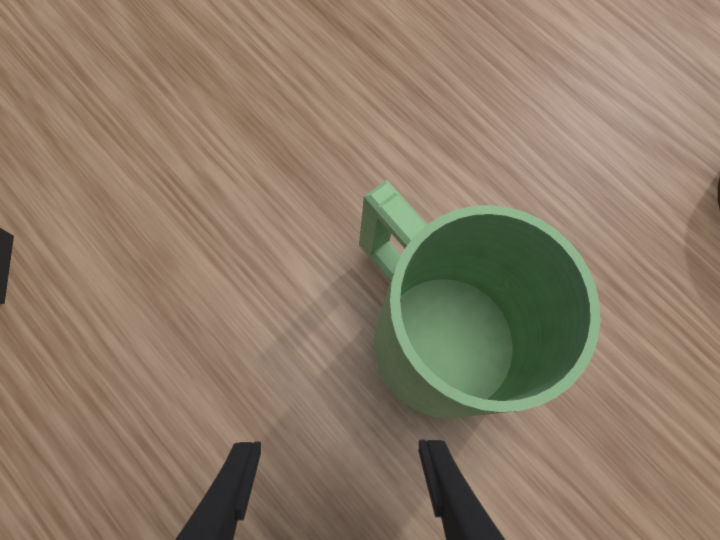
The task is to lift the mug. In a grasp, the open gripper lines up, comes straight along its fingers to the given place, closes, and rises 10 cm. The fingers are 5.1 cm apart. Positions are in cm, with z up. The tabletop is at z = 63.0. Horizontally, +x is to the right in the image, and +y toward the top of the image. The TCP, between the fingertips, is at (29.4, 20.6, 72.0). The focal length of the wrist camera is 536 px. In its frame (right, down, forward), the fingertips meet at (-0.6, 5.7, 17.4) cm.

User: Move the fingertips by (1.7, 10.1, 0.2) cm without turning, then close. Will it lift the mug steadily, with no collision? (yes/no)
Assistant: no

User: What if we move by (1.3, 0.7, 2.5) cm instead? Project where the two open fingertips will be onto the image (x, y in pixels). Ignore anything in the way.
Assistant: (295, 421) and (473, 420)

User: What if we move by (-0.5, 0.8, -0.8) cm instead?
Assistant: (249, 422) and (398, 420)

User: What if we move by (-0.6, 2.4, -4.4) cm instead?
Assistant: (265, 383) and (388, 383)

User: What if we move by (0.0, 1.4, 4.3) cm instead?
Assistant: (240, 393) and (439, 391)

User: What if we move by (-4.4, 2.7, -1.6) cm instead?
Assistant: (148, 366) and (289, 366)

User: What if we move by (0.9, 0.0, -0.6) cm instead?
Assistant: (289, 446) and (440, 444)

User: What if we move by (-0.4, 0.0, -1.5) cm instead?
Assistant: (256, 445) and (401, 444)
